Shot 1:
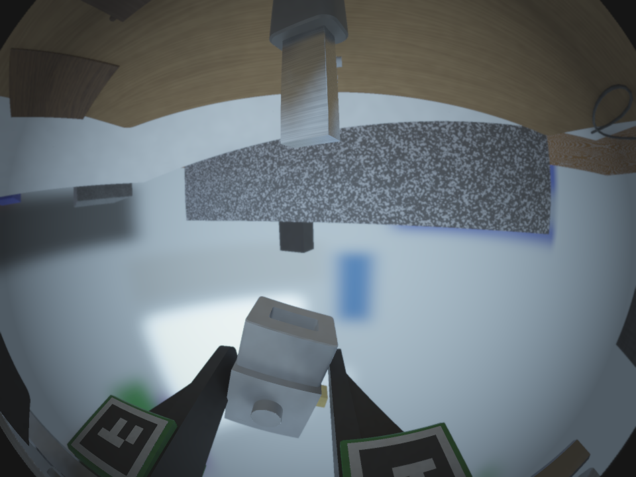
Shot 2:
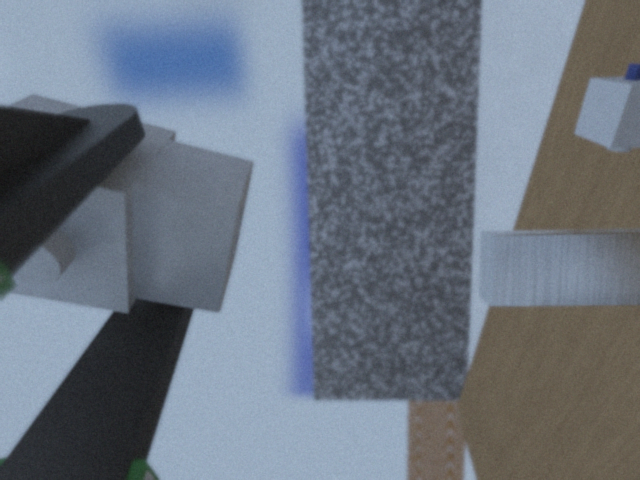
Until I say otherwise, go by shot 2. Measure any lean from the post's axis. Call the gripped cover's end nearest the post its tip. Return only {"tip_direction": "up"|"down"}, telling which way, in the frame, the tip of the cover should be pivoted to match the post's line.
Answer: {"tip_direction": "up"}
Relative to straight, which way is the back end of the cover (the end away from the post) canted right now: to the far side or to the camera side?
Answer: Camera side
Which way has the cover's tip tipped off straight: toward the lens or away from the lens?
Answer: Away from the lens, by 14.0°.
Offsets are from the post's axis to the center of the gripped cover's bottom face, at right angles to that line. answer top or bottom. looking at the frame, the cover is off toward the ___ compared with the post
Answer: top
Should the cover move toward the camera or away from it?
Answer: away
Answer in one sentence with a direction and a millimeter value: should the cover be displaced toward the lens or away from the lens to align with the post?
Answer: It should be displaced 0.8 mm away from the lens.
